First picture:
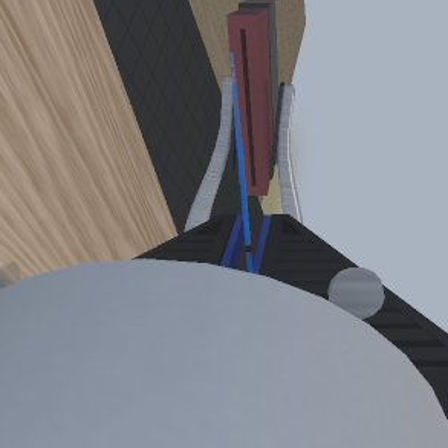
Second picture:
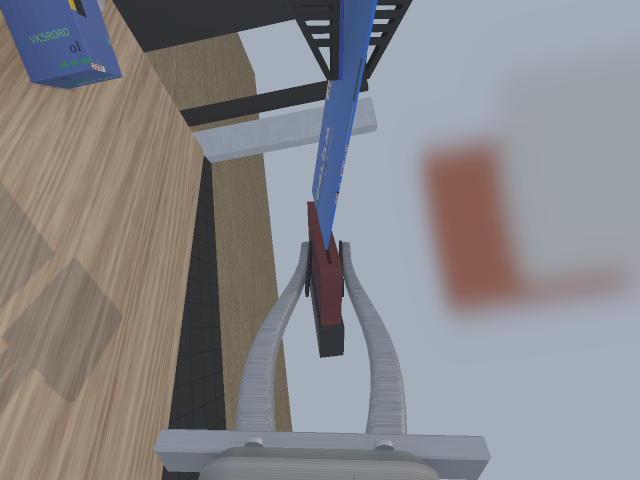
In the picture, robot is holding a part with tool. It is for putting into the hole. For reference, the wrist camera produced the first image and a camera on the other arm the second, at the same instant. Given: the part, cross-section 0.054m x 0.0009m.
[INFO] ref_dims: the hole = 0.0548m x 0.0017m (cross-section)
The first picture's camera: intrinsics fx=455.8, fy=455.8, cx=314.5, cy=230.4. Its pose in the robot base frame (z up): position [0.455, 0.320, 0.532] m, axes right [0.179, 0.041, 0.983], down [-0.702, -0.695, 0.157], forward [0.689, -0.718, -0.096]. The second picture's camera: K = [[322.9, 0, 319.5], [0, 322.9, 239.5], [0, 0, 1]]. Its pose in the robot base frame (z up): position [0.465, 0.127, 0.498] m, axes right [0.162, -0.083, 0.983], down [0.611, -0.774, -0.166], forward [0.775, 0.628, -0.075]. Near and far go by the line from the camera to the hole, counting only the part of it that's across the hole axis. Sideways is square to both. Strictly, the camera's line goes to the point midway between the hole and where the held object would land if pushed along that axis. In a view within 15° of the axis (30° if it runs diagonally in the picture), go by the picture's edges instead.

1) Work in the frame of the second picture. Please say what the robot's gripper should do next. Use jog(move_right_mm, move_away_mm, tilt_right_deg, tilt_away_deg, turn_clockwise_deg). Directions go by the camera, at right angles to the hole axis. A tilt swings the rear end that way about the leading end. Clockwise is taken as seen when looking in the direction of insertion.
jog(1.7, 5.4, -10, -1, 0)
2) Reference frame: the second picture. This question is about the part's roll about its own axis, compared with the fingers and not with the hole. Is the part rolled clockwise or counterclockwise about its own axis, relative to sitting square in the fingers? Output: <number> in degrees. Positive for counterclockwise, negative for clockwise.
0
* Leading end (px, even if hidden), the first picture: (238, 138)
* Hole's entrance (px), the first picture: (248, 114)
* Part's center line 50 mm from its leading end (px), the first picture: (244, 203)
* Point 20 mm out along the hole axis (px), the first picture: (240, 131)
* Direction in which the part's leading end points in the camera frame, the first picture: [-0.17, -0.49, 0.86]
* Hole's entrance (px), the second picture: (322, 229)
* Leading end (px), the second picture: (318, 216)
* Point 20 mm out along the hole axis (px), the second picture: (321, 194)
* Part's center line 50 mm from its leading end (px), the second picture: (337, 105)
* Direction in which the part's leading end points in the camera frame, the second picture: [-0.15, 0.82, 0.55]
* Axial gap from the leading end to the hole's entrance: 11.0 mm
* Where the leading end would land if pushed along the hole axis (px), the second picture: (318, 235)
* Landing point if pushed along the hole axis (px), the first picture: (243, 128)
